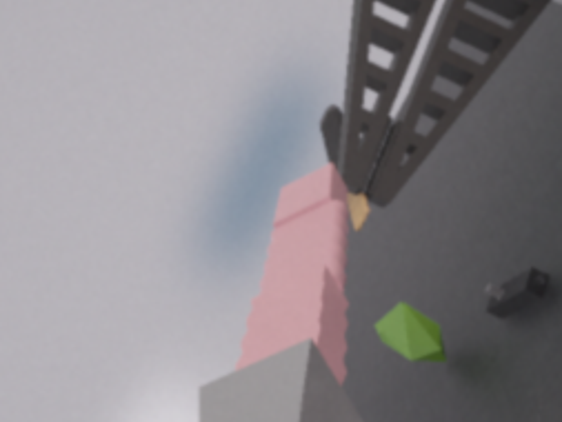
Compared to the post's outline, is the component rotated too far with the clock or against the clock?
with
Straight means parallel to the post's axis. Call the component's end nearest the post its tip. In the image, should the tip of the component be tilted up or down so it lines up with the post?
down
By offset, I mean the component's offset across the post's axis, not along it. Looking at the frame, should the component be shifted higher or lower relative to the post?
Lower
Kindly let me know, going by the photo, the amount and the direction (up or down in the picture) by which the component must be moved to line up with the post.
Down, 11.9 mm
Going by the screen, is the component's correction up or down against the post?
The correction is down on the screen.
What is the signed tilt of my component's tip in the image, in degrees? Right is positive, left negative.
4°
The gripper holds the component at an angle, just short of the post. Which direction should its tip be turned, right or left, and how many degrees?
Left, 4 degrees
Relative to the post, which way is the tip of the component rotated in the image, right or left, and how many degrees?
Right, 4 degrees
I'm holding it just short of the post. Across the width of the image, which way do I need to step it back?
To the right.
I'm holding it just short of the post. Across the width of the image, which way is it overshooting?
To the left.
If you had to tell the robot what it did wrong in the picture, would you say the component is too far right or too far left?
I'd say it's too far left.
